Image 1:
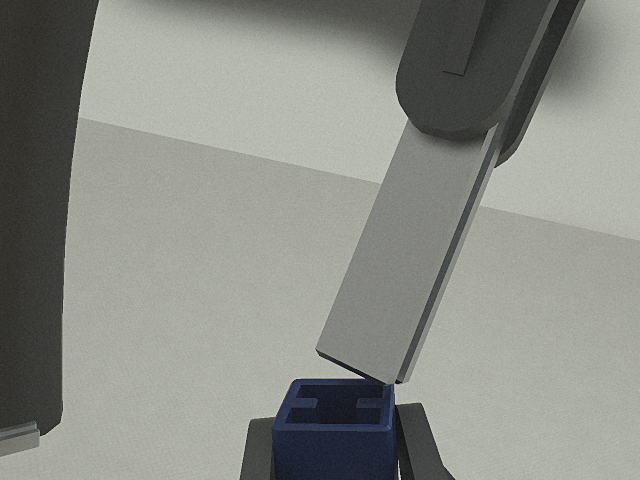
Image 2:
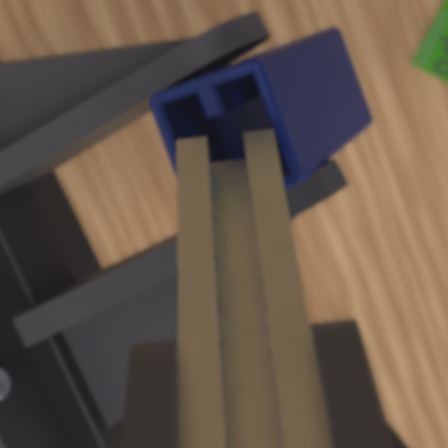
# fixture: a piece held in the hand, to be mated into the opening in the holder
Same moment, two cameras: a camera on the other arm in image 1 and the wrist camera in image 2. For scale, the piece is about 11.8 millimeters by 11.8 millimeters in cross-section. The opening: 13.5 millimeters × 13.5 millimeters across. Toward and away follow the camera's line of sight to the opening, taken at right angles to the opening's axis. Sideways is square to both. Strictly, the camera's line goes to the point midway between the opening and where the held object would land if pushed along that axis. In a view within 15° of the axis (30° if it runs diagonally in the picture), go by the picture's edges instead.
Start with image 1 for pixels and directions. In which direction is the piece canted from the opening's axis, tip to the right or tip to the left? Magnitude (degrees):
left, 25.6 deg
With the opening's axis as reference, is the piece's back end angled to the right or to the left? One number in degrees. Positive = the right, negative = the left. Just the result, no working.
25.6
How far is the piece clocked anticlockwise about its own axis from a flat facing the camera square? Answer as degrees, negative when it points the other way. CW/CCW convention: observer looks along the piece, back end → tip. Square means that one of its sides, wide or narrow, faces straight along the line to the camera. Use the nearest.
-17.0
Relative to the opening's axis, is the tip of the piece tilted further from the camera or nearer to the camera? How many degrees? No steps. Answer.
nearer, 13.1 deg
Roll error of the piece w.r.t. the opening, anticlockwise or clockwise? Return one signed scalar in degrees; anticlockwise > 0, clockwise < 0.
-18.2
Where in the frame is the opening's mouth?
(336, 400)
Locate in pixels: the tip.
(361, 370)
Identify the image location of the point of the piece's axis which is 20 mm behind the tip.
(410, 247)
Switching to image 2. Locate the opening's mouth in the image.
(223, 139)
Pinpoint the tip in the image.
(229, 173)
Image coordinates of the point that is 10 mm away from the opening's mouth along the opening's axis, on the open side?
(192, 156)
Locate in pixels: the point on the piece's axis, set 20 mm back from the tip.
(239, 270)
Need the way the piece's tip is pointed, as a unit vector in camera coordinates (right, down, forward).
[-0.03, -0.40, 0.92]
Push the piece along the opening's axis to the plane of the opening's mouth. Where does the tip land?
(241, 165)
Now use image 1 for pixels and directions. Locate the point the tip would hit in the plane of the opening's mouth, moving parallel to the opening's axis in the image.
(363, 397)
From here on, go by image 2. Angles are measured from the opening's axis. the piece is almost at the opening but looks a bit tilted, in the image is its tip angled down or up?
its tip is angled up.
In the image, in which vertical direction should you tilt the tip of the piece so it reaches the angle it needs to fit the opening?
Down
